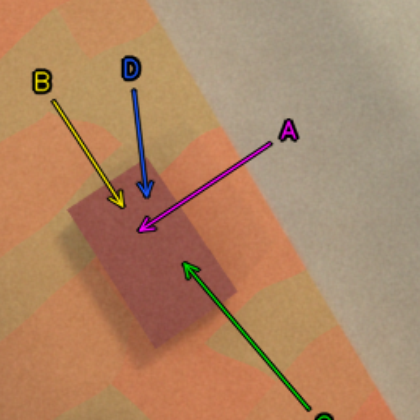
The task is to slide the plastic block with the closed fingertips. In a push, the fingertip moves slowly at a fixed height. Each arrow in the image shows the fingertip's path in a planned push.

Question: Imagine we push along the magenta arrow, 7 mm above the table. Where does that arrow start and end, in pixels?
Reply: From (270, 143) to (140, 230)

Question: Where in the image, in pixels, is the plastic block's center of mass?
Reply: (153, 251)

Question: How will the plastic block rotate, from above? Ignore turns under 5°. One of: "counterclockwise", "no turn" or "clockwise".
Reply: counterclockwise
